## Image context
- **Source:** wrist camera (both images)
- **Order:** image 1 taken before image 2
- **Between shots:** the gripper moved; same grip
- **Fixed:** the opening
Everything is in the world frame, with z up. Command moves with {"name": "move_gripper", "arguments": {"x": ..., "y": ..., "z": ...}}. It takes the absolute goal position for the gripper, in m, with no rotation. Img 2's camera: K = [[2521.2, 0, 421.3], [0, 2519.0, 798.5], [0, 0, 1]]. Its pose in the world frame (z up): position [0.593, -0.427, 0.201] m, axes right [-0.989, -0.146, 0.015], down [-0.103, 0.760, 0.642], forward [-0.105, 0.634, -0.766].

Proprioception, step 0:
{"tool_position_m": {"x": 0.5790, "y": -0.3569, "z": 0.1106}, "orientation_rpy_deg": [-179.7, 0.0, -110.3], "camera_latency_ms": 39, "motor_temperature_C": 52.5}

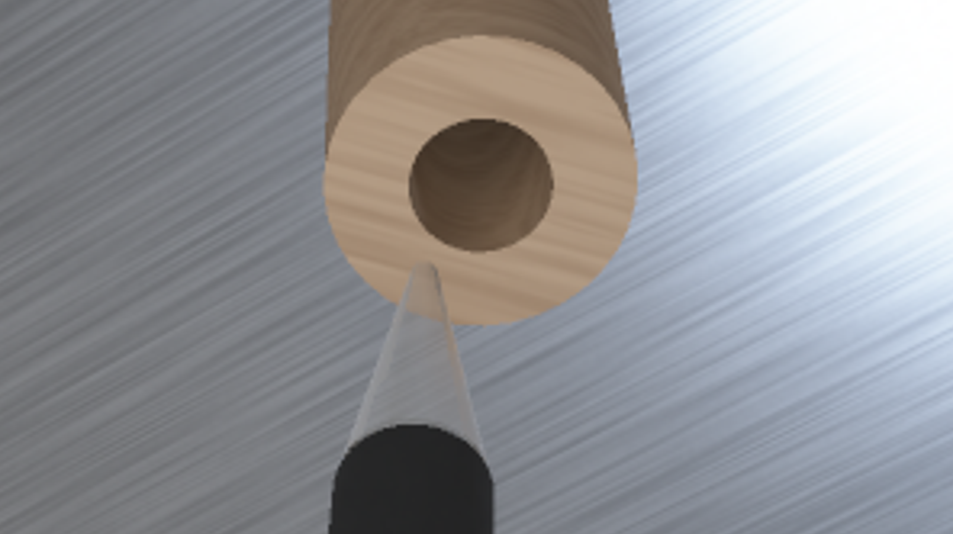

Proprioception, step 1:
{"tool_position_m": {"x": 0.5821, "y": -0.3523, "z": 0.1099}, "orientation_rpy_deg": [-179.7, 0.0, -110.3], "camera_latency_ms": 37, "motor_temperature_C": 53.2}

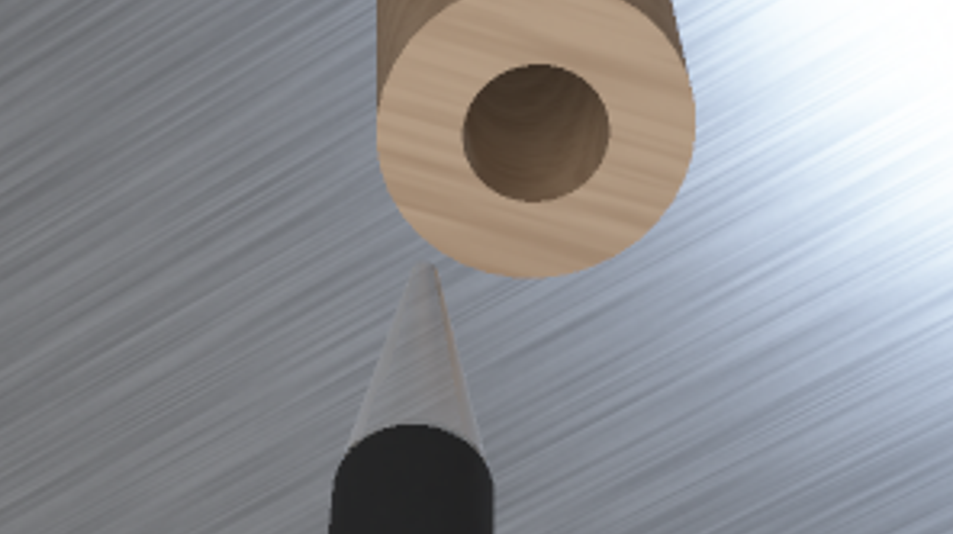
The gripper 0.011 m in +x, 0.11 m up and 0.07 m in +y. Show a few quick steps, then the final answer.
Now at {"x": 0.5821, "y": -0.3523, "z": 0.1099}
Move by {"x": 0.0110, "y": 0.0700, "z": 0.1100}
x: 0.5821 + 0.0110 = 0.5931
y: -0.3523 + 0.0700 = -0.2823
z: 0.1099 + 0.1100 = 0.2199
Final answer: {"name": "move_gripper", "arguments": {"x": 0.5931, "y": -0.2823, "z": 0.2199}}
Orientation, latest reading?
[-179.7, 0.0, -110.3]
